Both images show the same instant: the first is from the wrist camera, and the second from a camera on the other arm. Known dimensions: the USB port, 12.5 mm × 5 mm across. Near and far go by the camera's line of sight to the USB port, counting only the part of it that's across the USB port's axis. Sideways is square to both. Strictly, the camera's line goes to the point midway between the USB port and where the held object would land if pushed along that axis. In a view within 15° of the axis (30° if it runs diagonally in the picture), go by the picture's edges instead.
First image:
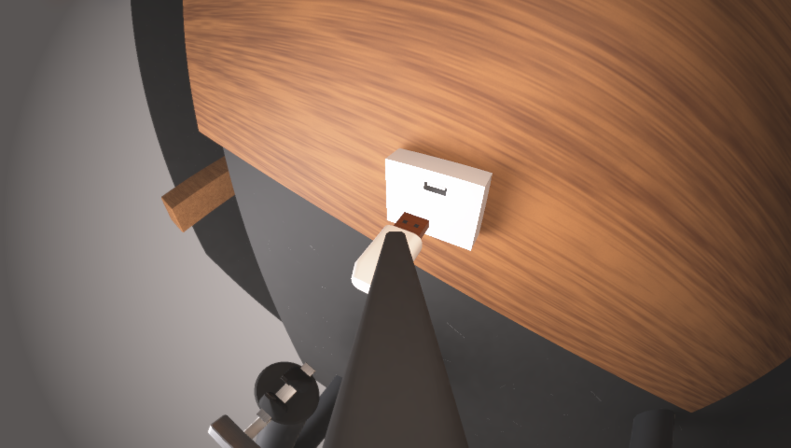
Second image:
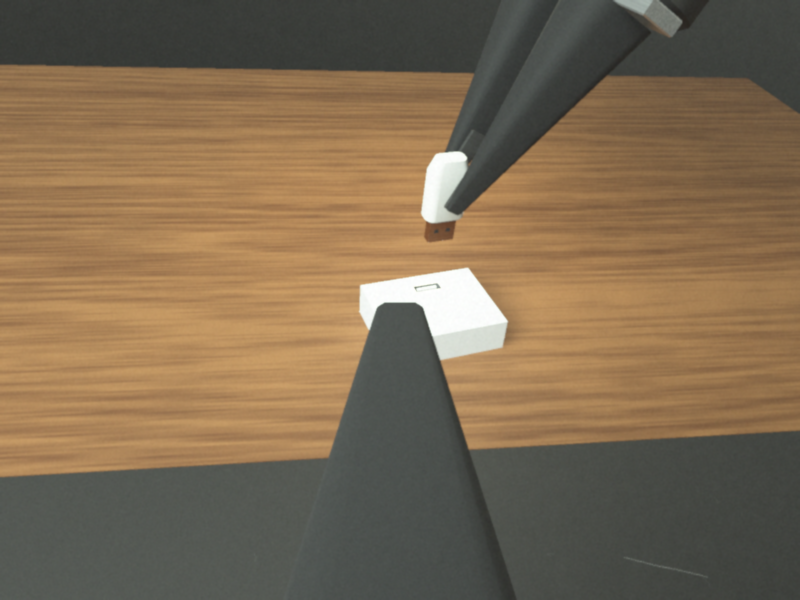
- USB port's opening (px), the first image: x=435, y=188
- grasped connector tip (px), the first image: x=416, y=219
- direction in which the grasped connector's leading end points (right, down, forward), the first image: [0.49, -0.62, 0.61]
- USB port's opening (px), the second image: x=427, y=287
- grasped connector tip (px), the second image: x=438, y=238
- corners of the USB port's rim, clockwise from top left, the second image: x=412, y=286, x=437, y=282, x=442, y=288, x=416, y=292
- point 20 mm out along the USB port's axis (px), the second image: x=431, y=250
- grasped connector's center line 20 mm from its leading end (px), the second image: x=444, y=199
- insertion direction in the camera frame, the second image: [-0.06, 0.79, 0.61]
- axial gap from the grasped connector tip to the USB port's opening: 26.0 mm
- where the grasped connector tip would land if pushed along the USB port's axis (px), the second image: x=433, y=286
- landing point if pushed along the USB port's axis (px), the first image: x=440, y=190
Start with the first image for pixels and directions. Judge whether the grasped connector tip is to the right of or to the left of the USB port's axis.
right
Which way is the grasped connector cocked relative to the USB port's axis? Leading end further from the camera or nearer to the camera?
nearer
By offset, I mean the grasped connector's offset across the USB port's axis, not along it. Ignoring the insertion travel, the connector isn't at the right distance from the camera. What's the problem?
It's too close to the camera.
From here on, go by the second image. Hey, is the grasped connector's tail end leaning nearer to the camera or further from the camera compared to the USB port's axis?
nearer
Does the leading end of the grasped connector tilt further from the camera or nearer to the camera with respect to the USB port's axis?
further
